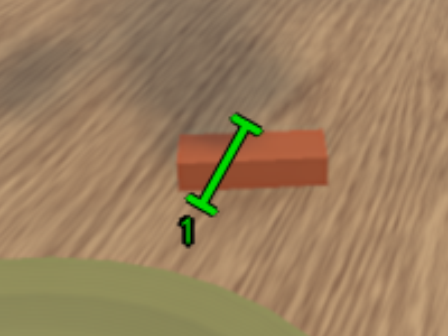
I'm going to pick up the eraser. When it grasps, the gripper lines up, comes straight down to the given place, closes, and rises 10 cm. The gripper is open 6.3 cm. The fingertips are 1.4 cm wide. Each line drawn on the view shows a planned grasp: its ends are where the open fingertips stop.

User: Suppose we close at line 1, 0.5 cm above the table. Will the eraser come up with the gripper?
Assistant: Yes.
